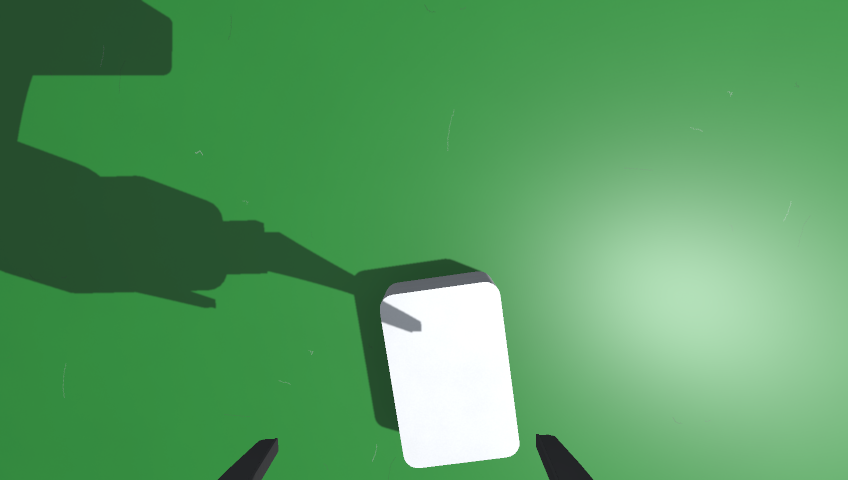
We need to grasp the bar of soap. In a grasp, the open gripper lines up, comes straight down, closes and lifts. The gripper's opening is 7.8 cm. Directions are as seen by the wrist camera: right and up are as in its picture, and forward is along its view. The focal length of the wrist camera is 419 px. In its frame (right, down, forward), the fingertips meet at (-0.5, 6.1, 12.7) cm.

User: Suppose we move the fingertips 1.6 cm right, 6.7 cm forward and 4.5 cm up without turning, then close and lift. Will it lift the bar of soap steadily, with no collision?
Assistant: No

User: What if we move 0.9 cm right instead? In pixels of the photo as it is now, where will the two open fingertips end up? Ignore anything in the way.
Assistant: (309, 444) and (567, 440)

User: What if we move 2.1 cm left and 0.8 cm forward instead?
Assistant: (221, 432) and (463, 428)
